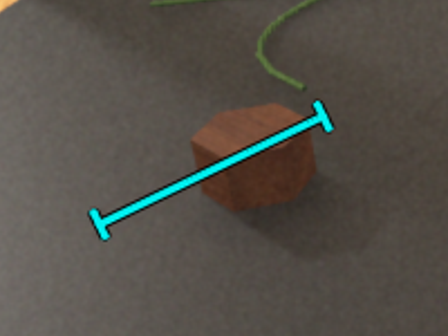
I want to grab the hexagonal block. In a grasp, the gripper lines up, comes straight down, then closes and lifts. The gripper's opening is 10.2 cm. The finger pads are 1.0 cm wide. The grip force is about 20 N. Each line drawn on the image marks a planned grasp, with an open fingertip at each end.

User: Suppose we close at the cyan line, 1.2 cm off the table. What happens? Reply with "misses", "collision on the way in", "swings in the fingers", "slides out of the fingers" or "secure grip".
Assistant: secure grip
